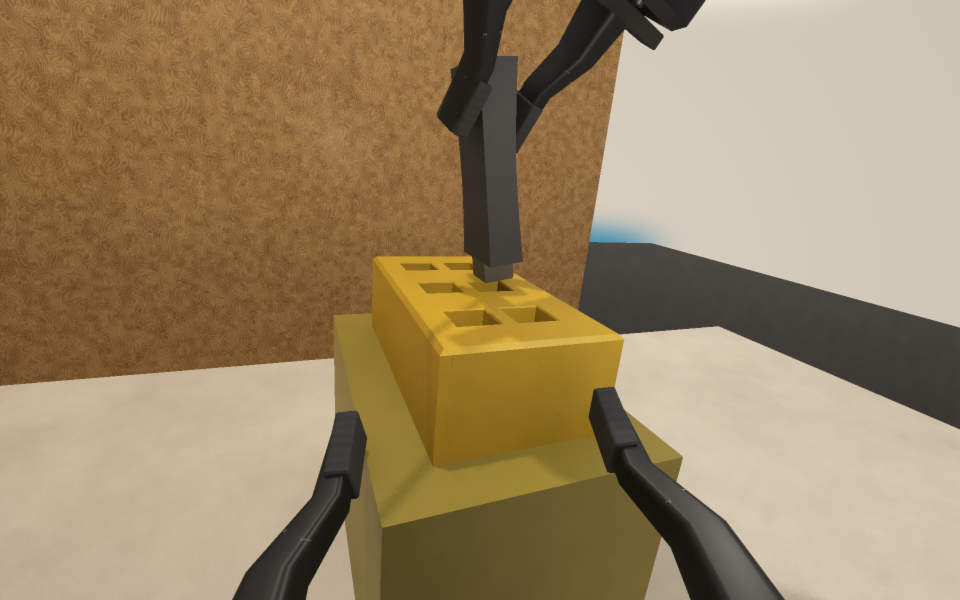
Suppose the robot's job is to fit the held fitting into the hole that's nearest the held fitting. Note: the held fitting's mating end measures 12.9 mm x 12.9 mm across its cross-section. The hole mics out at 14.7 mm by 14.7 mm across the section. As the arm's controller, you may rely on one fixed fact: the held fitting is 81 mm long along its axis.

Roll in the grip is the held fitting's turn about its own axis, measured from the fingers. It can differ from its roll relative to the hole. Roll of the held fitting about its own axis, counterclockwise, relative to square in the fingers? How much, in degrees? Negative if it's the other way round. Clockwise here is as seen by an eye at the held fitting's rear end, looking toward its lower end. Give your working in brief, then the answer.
Across its lower end, its midline runs from (479, 279) to (506, 274)
Square in the fingers, that would run from (482, 280) to (502, 273)
So it's rolled about 22° clockwise
So: -22

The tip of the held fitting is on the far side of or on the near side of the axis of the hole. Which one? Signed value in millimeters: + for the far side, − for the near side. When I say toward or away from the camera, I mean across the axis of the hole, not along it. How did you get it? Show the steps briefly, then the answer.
Lower end at (493, 276), hole at (489, 285)
Gap along the axis ≈ 2.2 mm
Pushed straight in, it lands at (492, 281)
Its miss has a component of 4.3 px to the far side
Scale that way ≈ 0.63 px/mm
Offset = 4.3 / 0.63 = 6.8 mm
So: 6.8

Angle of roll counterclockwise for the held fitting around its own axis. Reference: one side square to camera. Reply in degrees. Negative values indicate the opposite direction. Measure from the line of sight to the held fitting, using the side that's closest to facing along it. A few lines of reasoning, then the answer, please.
Across its lower end, its midline runs from (479, 279) to (506, 274)
Square to the camera, that would run from (478, 277) to (507, 275)
So it's rolled about 23° counterclockwise
So: 23

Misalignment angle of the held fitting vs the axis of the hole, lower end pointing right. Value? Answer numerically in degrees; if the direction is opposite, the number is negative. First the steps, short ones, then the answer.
Lower end at (493, 276)
50 mm back along its center line: (486, 153)
If it were straight, that would be at (505, 153)
The difference has a component of 18.6 px left
At about 2.58 px/mm, that's 18.6 / 2.58 = 7.2 mm
Its rear end leans asin(7.2 / 50) = 8° that way, so its lower end points right
So: 8

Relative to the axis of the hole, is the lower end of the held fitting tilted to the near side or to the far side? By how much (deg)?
far side, 4°
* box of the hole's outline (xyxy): [466, 280, 513, 291]
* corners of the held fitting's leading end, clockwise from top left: (474, 275), (499, 270), (512, 278), (485, 283)
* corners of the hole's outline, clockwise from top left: (466, 281), (498, 280), (513, 290), (479, 291)
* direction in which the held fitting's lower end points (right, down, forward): [0.06, 0.93, 0.36]
